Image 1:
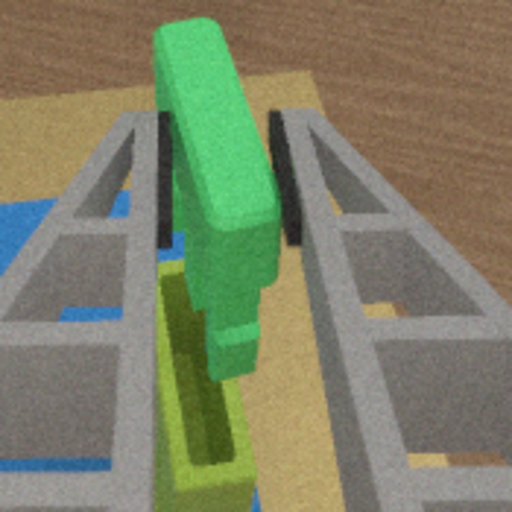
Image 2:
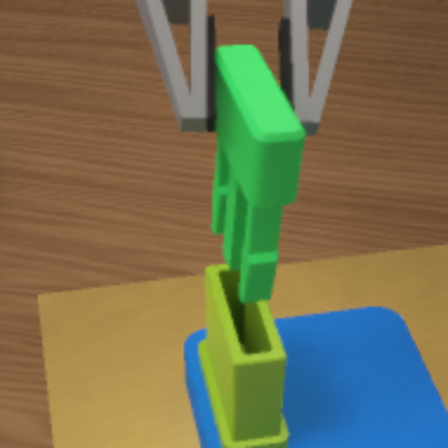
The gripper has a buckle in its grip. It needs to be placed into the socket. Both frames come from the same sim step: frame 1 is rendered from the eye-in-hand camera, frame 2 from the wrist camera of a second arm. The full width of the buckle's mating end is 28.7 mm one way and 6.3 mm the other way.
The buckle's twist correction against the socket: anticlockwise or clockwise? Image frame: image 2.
The twist correction is clockwise.
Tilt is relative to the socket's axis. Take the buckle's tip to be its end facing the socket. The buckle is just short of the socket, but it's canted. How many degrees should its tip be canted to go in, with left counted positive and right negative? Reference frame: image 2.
-3°
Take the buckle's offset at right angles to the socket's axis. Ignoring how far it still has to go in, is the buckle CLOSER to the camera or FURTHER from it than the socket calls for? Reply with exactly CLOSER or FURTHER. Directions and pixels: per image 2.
CLOSER
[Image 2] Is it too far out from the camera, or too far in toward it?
Too far in toward the camera, 2.2 mm.
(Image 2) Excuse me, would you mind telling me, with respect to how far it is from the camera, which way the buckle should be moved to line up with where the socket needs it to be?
Farther from the camera
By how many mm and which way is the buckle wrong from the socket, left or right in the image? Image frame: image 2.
1.2 mm left
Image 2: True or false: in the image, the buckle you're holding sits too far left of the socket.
True
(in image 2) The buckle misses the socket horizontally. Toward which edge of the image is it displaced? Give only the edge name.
left
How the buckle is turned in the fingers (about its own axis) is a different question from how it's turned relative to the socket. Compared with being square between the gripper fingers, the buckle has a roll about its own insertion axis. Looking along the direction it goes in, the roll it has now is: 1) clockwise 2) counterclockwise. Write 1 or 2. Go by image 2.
2
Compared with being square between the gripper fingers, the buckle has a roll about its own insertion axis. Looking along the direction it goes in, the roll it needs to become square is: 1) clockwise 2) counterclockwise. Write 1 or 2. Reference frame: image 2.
1
